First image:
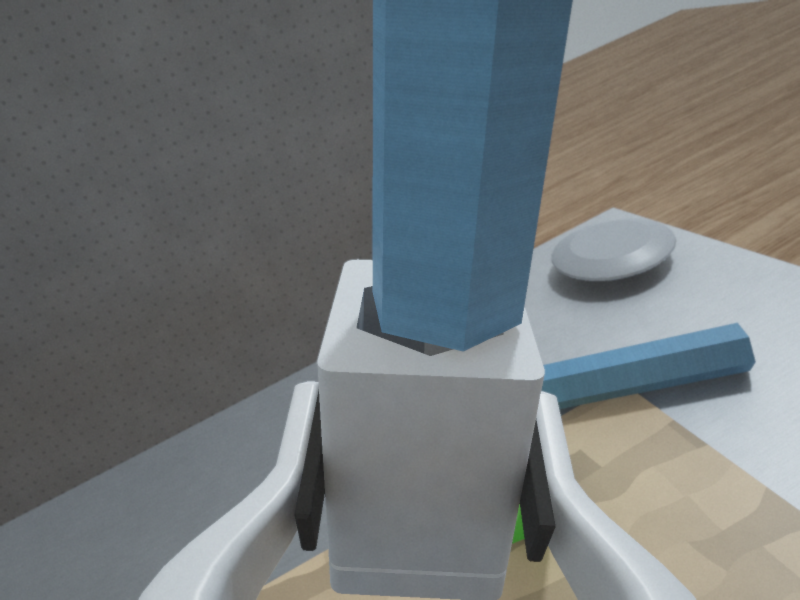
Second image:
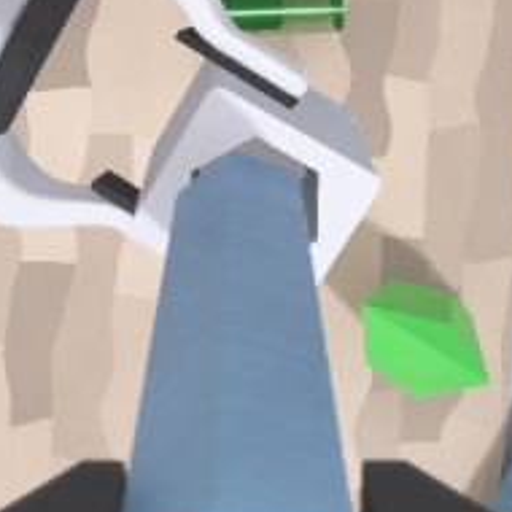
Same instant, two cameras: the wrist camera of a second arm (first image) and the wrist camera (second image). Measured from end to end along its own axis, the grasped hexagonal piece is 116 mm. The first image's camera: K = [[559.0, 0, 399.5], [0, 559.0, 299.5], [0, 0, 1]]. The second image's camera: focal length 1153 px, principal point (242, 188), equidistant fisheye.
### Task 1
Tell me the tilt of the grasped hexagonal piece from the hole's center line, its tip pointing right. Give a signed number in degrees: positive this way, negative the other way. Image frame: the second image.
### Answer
0
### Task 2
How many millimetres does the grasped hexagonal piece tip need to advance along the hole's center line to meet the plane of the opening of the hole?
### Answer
1.3 mm
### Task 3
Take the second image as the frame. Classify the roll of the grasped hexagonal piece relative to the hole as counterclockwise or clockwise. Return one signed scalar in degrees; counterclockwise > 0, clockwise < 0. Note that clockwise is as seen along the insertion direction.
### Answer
11
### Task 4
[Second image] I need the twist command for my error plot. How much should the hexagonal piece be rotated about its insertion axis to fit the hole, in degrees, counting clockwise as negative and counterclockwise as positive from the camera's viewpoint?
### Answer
-11°
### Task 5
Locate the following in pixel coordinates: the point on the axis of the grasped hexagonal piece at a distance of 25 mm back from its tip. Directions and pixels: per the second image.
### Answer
(243, 265)
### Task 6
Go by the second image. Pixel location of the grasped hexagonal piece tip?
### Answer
(243, 216)
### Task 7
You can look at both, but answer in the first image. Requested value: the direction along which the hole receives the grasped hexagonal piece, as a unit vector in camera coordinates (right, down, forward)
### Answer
[-0.03, 0.87, 0.50]
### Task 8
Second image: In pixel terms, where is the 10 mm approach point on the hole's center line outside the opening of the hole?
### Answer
(255, 224)
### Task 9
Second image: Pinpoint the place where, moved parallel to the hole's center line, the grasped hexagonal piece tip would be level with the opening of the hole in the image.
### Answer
(243, 214)
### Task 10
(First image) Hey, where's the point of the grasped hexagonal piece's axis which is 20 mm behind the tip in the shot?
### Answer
(452, 190)
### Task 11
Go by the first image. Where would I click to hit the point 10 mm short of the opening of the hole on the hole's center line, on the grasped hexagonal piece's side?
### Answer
(432, 255)
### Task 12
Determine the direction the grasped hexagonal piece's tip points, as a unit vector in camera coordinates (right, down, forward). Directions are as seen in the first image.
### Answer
[-0.03, 0.87, 0.50]
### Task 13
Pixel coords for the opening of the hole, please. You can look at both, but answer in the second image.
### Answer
(254, 206)
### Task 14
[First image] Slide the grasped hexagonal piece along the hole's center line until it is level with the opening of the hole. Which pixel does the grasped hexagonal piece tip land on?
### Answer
(443, 313)
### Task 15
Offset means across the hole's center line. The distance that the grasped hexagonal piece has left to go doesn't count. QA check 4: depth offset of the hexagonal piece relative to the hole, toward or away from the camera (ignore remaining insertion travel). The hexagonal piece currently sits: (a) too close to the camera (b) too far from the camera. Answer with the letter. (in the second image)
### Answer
b
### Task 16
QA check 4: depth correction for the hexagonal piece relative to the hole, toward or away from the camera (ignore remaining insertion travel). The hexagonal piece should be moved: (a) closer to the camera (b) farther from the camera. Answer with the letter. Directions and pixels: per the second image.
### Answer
a
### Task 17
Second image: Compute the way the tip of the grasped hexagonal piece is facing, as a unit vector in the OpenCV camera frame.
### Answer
[0.00, -0.30, 0.96]
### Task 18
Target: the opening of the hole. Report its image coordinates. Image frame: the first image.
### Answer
(429, 309)
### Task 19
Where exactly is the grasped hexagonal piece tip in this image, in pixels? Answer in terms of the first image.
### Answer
(443, 306)
